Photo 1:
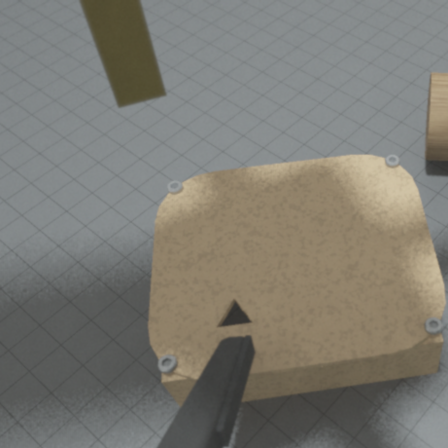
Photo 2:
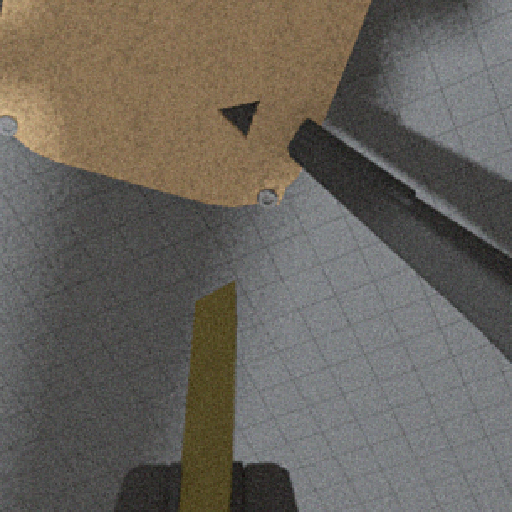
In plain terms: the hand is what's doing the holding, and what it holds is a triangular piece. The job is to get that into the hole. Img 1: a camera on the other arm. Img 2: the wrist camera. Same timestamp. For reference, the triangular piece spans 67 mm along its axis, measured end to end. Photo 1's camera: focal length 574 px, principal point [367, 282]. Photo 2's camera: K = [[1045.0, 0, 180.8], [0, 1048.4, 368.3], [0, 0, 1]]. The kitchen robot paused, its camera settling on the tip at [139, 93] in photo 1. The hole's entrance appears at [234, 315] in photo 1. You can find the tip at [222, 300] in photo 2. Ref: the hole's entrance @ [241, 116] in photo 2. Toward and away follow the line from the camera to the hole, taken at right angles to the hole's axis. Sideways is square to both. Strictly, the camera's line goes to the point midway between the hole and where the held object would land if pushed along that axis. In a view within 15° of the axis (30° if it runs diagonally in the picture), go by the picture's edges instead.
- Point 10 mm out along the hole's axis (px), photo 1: [226, 294]
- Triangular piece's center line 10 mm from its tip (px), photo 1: [120, 35]
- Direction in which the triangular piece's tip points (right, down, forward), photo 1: [-0.05, 0.58, 0.81]
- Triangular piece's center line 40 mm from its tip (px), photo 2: [215, 458]
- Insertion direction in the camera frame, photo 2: [0.05, -0.62, 0.79]
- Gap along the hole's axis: 67.0 mm
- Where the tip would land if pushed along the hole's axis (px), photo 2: [229, 120]
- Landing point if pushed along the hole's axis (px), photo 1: [228, 309]
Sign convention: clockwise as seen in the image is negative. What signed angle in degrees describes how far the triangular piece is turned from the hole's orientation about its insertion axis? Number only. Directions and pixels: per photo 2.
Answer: 19
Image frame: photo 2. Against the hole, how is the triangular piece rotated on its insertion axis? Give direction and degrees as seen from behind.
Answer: Anticlockwise 19°
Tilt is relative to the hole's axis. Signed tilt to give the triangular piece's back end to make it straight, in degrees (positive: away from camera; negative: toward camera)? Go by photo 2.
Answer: +4°
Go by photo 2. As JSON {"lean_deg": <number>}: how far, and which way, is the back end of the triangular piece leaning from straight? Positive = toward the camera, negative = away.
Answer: {"lean_deg": 4}
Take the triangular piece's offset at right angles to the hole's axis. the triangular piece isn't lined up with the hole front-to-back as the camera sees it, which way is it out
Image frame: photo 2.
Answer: back, away from the camera
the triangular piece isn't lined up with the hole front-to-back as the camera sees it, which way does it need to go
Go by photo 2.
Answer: forward, toward the camera
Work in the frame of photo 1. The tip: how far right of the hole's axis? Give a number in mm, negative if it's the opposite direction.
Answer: -0.8
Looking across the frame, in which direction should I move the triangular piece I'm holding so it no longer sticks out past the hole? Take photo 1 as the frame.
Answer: To the right.
